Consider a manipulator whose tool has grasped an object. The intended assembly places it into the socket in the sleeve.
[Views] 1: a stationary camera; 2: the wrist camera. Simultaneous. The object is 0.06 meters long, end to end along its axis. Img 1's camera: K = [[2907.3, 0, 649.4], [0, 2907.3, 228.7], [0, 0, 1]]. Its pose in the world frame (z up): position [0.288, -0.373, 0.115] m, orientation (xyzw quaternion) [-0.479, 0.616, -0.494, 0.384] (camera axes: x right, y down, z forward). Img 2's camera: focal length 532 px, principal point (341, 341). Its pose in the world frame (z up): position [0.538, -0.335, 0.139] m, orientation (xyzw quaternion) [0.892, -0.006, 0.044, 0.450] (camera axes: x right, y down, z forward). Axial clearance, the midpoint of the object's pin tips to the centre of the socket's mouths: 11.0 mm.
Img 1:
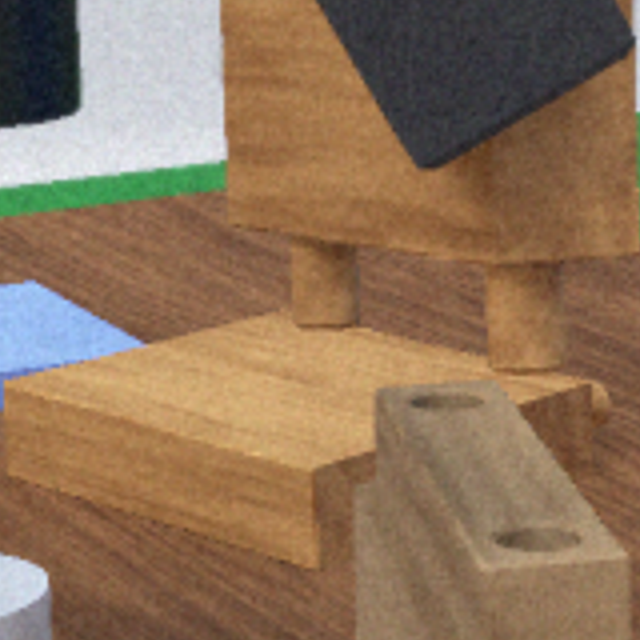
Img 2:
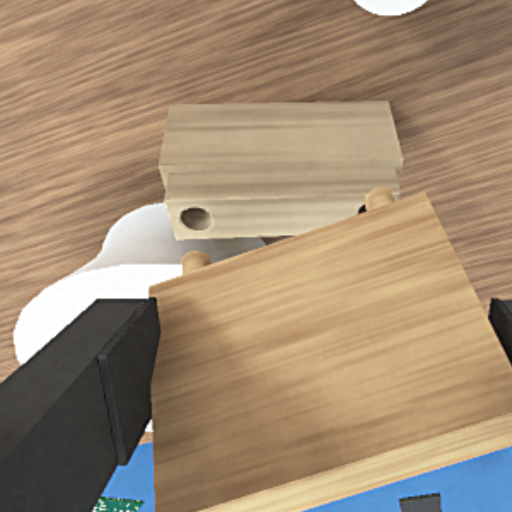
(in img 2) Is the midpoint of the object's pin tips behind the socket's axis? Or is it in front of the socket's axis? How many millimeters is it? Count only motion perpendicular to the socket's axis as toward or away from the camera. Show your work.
Img 2: leading end at (285, 229), socket at (285, 217)
Img 1: leading end at (420, 347), socket at (489, 462)
Let g be the gap along the axis, d the offset away from img 2's camera, and s the offset to the right in img 2
s ≈ 0.0 mm
In img 2 it looks 2.5 mm out along the axis: 0.65 g + 0.76 d = 2.5
In img 1 it looks 10.3 mm out along the axis: 0.96 g + 0.05 d + 0.29 s = 10.3
Solving: g = 11.1 mm, d = -6.2 mm
Final answer: 6.2 mm in front
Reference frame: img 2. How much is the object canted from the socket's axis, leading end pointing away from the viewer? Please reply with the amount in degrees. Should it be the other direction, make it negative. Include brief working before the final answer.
If it were straight, the object would be seen about 42° from end-on
It's seen about 43° from end-on
Its tail end leans 43 - 42 = 1° away from the viewer, so its leading end points toward the viewer
Final answer: -1
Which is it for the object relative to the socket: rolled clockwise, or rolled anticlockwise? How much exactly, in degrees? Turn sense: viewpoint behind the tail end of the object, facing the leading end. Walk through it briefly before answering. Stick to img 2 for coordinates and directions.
Across its leading end, its midline runs from (183, 264) to (391, 192)
Matched to the socket, that would run from (172, 244) to (391, 214)
So it's rolled about 15° anticlockwise
Final answer: 15° anticlockwise
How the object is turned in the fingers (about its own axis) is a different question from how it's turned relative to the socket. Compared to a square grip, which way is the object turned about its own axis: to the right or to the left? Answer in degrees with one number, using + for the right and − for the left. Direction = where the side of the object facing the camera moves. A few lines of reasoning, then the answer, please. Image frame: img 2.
Across its leading end, its midline runs from (183, 264) to (391, 192)
Square in the fingers, that would run from (173, 244) to (391, 214)
So it's rolled about 15° to the left
Final answer: -15
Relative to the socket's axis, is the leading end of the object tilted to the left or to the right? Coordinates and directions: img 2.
left
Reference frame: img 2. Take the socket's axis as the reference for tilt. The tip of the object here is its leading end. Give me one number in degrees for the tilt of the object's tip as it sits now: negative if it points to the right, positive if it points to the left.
+8°
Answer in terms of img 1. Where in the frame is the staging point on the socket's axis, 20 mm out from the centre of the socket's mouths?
(487, 245)
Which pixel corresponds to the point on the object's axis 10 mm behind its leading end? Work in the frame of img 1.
(416, 235)
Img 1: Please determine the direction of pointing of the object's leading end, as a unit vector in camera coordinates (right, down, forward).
[0.03, 1.00, 0.08]
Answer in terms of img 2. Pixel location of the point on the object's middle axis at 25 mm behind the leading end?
(307, 315)
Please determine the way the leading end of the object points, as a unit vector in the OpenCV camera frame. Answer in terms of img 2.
[-0.23, -0.79, 0.57]
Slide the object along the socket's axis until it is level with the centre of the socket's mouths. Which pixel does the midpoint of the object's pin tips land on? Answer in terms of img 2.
(284, 196)
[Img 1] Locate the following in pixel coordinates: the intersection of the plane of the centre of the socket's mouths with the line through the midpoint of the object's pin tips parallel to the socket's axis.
(422, 466)
